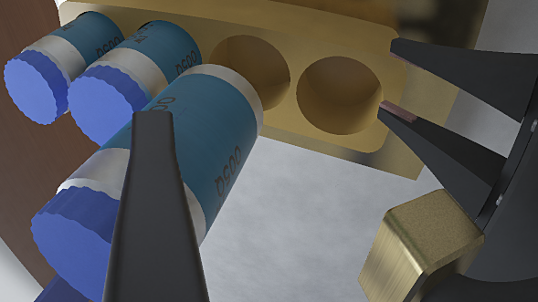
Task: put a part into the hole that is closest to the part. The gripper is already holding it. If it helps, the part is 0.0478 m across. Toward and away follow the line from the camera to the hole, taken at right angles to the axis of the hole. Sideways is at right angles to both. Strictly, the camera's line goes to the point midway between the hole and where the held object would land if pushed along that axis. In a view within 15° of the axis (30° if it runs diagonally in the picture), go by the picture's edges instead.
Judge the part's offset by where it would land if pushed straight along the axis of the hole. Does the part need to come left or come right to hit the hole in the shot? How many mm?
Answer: Right, 4 mm
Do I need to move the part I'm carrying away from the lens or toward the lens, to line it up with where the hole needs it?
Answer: I need to move it away from the lens.
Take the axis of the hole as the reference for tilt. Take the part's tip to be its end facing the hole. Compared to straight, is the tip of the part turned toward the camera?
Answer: No
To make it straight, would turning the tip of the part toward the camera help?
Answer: Yes
